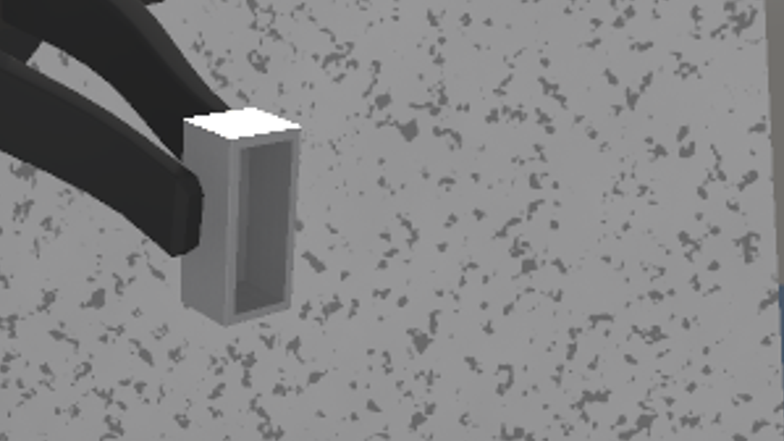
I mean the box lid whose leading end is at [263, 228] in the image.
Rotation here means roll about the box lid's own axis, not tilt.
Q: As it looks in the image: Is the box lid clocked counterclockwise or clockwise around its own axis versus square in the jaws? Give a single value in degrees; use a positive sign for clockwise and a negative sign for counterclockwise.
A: 3.6

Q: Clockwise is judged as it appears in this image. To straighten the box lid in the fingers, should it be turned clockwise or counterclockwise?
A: Counterclockwise

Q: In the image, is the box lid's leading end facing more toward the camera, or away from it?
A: Toward

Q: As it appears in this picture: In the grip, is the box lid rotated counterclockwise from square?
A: No
